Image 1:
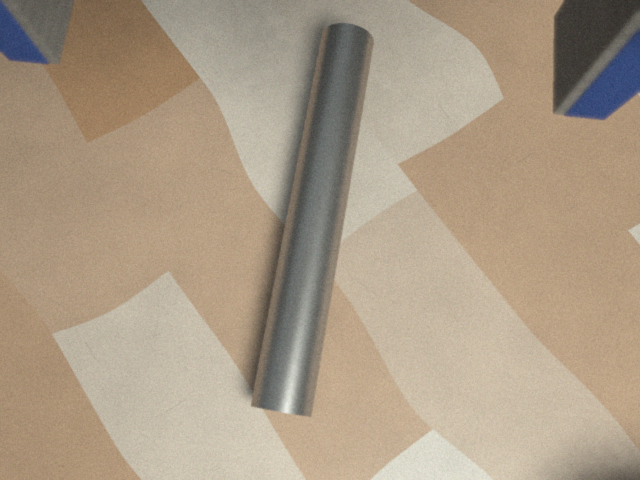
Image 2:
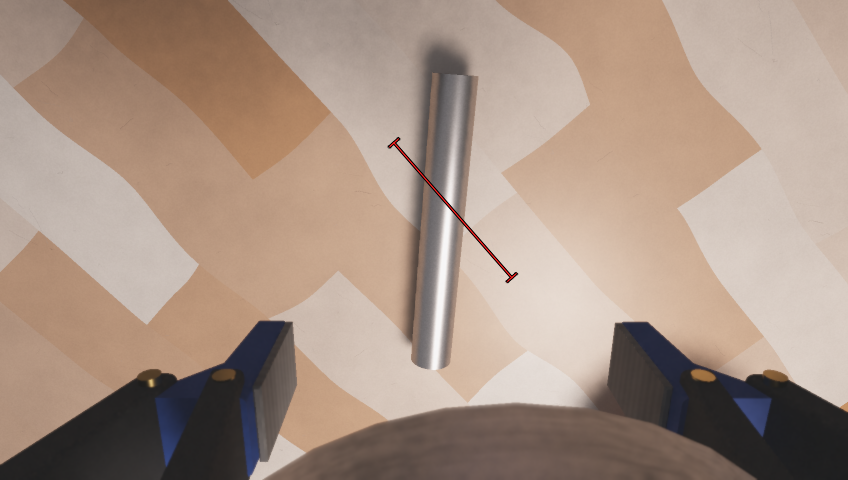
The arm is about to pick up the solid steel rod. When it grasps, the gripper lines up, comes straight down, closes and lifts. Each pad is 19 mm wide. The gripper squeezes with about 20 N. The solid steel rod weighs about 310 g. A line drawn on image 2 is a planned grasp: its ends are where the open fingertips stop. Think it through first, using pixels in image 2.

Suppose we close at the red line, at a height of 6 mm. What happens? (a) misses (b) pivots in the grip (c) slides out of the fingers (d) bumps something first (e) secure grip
Open fingertips: (393, 142) and (511, 277)
Way in: clear.
The fingers overlap it by 14 mm from their tips.
Width at the pads: 42 mm
Once gripped, the pads press on it head-on.
Weight: about 310 g
Center of mass: (442, 228), 12 mm horizontally from the middle of where it's gripped
The pads can hold that.
Answer: e
